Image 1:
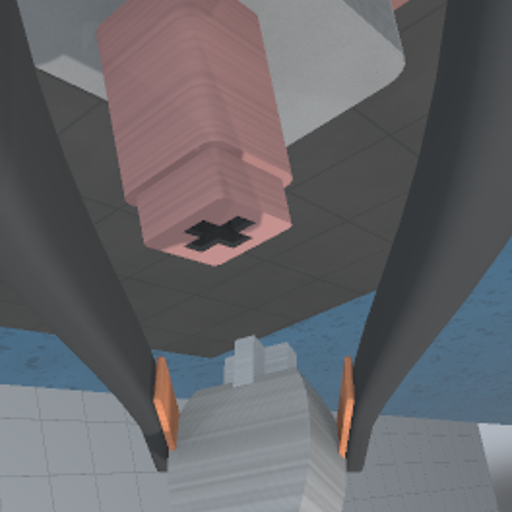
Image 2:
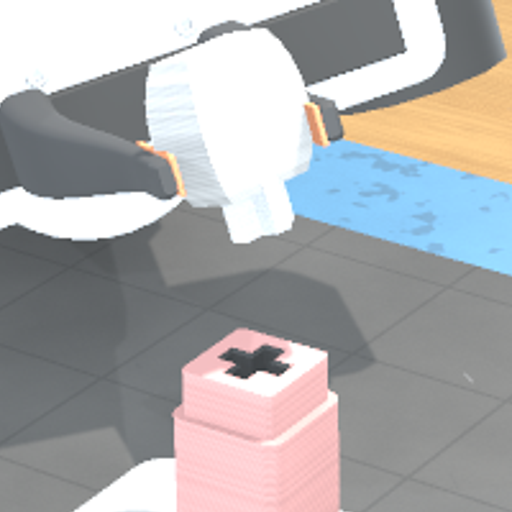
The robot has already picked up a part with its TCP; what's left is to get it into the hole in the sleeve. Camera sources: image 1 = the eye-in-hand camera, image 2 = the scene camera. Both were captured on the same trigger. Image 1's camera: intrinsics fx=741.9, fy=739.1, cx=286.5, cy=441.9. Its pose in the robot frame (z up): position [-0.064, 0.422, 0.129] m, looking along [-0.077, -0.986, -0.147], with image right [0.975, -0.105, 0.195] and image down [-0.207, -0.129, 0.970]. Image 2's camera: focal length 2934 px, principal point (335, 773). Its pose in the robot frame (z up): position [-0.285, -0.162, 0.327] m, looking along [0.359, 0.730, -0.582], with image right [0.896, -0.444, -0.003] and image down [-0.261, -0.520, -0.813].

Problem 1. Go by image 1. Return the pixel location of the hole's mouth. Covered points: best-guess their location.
(219, 234)

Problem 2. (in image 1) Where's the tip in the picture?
(260, 354)

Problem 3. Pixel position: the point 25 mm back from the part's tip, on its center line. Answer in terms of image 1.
(258, 482)

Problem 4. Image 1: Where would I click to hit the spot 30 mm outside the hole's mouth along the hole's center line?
(249, 387)

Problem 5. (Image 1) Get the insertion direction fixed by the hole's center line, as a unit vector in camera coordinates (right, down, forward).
[-0.19, -0.97, 0.15]

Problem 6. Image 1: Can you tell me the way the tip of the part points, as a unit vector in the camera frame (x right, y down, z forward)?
[0.00, -0.90, 0.45]

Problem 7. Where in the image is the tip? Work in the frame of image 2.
(264, 232)

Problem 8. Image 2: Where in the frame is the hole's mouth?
(255, 361)

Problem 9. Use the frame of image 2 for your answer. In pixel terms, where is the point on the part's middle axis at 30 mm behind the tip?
(216, 74)

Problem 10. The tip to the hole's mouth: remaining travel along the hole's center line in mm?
25.0 mm

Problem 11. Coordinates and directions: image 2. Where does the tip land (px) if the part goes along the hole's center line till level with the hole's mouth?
(266, 353)

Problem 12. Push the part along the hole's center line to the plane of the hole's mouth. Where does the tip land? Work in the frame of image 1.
(234, 226)

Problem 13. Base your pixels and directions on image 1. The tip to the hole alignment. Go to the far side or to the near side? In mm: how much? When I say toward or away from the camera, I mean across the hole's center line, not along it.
far side, 2.5 mm

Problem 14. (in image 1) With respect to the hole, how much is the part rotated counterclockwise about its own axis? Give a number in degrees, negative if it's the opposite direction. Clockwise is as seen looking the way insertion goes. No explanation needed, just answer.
-15

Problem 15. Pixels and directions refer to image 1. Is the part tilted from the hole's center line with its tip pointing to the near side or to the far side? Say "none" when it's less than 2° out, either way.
far side

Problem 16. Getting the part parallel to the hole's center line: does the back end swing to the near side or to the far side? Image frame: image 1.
far side

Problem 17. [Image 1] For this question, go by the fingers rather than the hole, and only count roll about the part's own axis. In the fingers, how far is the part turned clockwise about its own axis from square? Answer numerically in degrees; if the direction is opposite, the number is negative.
-25

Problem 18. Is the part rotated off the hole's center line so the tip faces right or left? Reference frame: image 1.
right

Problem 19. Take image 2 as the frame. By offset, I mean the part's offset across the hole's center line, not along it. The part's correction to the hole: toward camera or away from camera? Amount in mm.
Toward camera, 3.4 mm.

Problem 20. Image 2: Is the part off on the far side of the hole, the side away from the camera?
Yes
